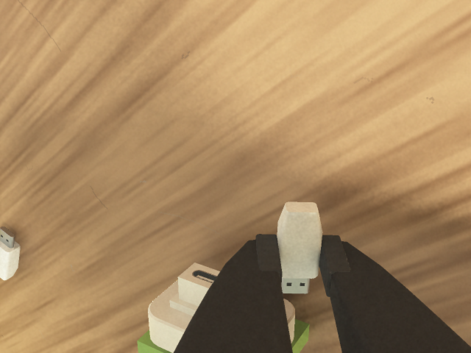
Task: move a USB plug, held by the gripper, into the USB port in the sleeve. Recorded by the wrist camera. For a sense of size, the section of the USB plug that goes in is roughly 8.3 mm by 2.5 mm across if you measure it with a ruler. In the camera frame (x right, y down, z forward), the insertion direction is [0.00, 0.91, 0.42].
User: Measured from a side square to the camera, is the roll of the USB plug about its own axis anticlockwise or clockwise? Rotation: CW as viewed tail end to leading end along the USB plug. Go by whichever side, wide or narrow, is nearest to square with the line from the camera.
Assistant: anticlockwise
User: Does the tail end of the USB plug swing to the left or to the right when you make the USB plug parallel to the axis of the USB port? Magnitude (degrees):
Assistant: left, 1°
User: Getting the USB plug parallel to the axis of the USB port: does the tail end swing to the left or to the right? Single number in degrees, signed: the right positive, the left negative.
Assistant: -1
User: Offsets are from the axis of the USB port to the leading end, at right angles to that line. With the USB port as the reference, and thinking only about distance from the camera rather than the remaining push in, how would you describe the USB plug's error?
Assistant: Closer to the camera than the target
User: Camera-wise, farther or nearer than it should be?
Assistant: Nearer
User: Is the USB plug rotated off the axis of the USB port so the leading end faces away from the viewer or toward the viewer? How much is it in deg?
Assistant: 0°
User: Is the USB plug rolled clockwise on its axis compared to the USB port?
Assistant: no
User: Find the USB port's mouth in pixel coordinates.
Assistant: (206, 276)
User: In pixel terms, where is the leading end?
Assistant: (294, 291)
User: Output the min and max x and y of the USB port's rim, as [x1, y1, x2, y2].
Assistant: [193, 270, 219, 282]
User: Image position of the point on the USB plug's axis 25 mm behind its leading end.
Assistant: (301, 213)
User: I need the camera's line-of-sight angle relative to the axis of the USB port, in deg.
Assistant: 55°
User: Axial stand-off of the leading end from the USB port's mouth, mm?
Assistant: 1 mm
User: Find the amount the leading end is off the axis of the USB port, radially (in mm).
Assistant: 27 mm
